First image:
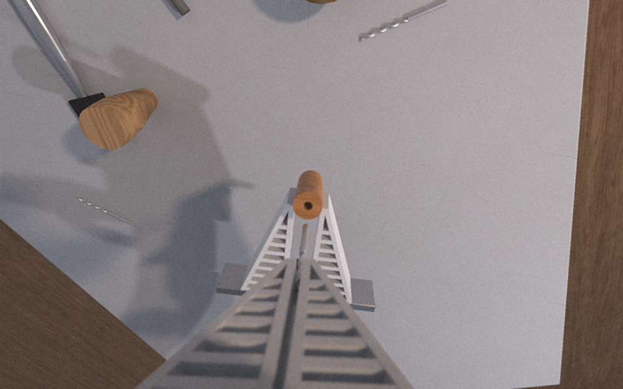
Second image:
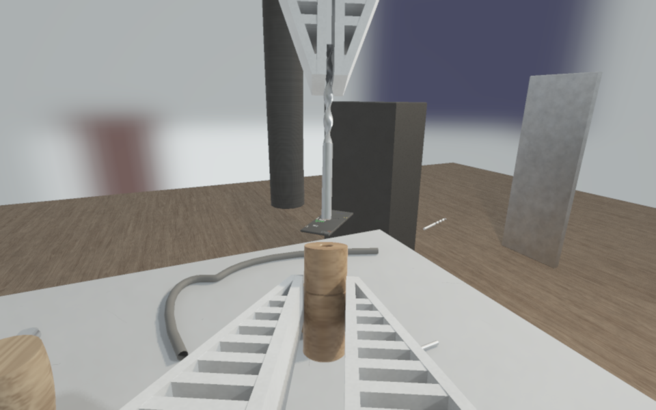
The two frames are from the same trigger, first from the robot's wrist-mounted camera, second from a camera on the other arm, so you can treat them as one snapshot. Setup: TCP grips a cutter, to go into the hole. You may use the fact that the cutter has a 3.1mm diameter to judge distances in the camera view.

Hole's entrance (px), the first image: x=307, y=206
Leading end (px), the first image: x=305, y=226
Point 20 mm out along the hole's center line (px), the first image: x=305, y=224
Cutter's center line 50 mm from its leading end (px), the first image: x=297, y=295
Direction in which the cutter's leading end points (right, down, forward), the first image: [0.04, -0.36, 0.93]
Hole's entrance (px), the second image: x=326, y=245
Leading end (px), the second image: x=326, y=219
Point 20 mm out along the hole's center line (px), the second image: x=327, y=186
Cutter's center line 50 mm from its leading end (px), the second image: x=329, y=59
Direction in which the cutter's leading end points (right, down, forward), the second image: [-0.02, 1.00, 0.06]
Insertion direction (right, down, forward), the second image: [-0.02, 1.00, 0.06]
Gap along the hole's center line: 0.0095 m
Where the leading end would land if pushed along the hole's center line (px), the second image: x=325, y=249
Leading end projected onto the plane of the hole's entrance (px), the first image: x=306, y=217
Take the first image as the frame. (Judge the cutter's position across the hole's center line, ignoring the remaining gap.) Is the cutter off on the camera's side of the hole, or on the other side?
the other side
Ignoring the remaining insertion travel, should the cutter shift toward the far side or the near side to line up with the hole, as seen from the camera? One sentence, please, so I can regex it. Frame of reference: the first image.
It should shift toward the near side.
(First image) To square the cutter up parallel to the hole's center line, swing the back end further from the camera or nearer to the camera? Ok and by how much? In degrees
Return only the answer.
0°
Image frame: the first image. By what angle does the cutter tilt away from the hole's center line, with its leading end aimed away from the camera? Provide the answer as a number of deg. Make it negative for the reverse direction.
0
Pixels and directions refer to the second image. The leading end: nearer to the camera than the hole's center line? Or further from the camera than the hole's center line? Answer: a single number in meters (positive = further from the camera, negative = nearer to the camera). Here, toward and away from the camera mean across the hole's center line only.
-0.0063
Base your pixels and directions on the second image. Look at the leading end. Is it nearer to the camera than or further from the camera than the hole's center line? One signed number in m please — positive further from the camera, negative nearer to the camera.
-0.0063
